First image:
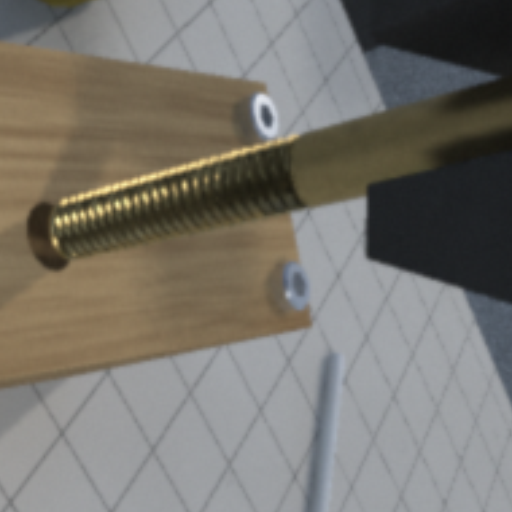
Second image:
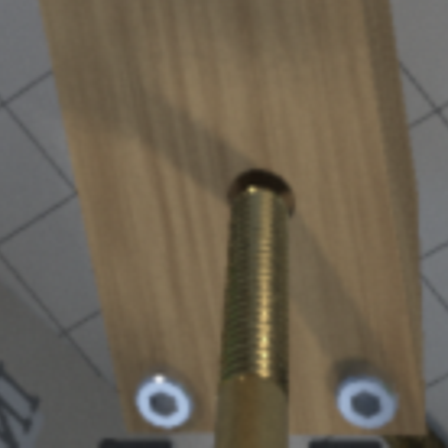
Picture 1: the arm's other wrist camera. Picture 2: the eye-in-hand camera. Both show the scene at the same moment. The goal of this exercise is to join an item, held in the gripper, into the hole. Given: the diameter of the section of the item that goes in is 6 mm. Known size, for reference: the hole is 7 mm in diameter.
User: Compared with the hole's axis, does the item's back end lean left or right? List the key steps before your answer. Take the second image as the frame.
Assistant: Leading end at (259, 212)
20 mm back along its center line: (253, 370)
If it were straight, that would be at (233, 368)
The difference has a component of 20.6 px right
At about 12.11 px/mm, that's 20.6 / 12.11 = 1.7 mm
Its back end leans asin(1.7 / 20) = 5° that way, so its leading end points left
=> right
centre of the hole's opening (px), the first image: (50, 236)
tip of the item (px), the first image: (67, 230)
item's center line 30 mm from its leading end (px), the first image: (398, 148)
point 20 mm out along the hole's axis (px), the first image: (239, 169)
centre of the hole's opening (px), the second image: (261, 199)
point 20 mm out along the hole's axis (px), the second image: (236, 349)
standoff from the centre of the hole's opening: 2.2 mm
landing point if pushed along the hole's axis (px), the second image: (261, 199)
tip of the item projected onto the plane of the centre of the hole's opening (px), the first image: (50, 237)

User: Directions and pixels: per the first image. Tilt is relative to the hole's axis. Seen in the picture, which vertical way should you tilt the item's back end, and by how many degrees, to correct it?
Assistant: Up, 5°

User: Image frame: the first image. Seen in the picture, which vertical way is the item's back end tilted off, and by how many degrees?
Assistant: Down, 5°
